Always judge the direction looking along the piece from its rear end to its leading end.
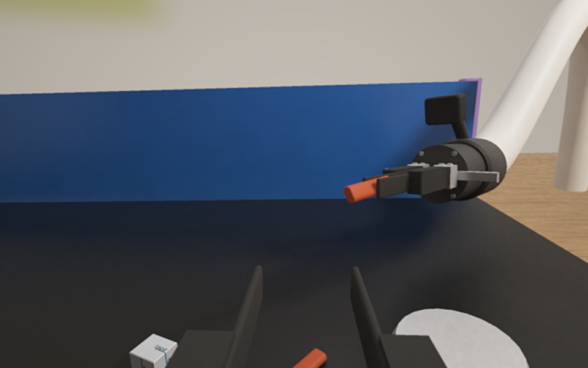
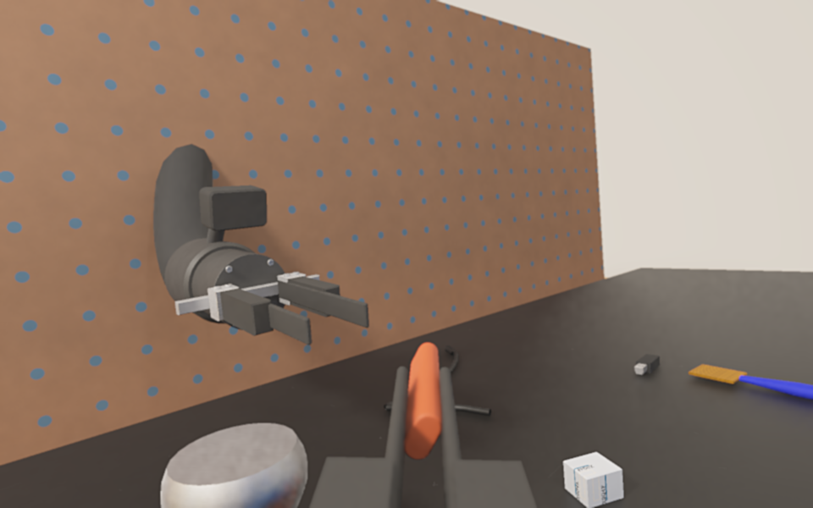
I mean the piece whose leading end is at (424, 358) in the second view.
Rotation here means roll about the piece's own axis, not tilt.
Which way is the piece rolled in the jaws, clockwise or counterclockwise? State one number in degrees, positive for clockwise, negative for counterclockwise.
+27

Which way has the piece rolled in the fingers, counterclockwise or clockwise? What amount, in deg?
clockwise, 27 deg
